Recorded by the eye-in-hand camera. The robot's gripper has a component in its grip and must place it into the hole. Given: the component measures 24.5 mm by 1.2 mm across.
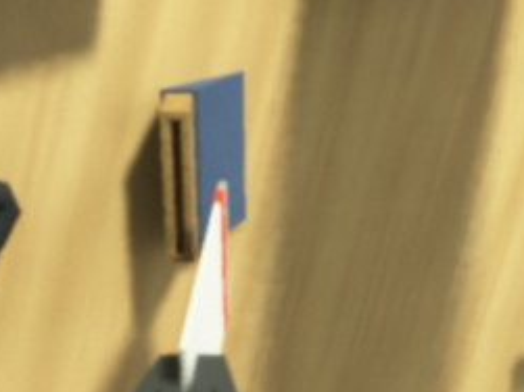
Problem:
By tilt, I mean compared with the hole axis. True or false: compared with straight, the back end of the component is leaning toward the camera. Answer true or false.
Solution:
false
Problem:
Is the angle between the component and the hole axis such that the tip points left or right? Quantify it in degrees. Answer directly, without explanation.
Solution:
2° right
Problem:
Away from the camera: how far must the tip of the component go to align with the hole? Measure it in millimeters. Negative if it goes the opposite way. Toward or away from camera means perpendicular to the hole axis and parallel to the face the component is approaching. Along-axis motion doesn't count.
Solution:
-8.3
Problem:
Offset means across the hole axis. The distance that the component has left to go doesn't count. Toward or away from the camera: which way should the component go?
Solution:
Toward the camera
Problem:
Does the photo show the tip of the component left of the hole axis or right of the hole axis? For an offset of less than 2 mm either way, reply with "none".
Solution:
right
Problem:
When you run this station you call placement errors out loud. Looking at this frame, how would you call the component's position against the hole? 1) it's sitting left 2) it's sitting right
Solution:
2
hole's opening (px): (177, 189)
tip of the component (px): (224, 245)
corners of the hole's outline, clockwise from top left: (169, 120), (179, 120), (185, 255), (175, 255)
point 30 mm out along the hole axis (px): (162, 257)
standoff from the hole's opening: 1.7 mm
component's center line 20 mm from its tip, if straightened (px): (219, 293)
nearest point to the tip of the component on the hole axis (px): (176, 193)
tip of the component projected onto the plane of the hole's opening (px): (225, 241)
